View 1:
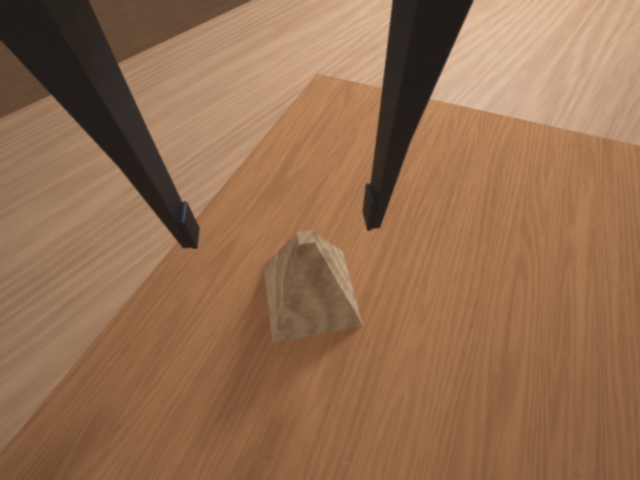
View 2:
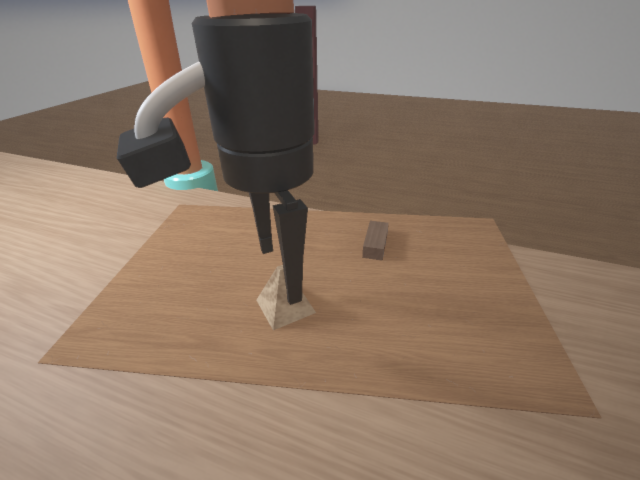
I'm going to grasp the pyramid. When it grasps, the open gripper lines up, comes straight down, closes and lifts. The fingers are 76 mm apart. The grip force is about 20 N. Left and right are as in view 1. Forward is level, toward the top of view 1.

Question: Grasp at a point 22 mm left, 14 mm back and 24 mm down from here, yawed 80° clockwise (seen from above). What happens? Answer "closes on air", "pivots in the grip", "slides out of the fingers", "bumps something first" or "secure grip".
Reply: closes on air
